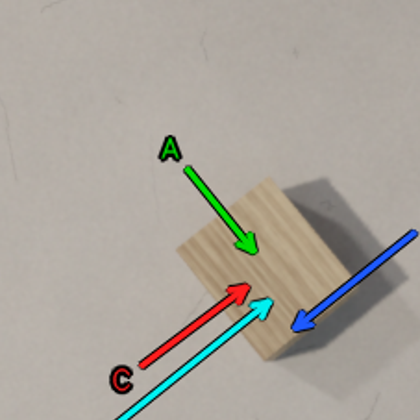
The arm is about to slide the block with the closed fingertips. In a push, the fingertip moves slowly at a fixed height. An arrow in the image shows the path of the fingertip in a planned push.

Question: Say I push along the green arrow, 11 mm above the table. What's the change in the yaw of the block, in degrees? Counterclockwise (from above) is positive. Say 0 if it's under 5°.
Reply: 0
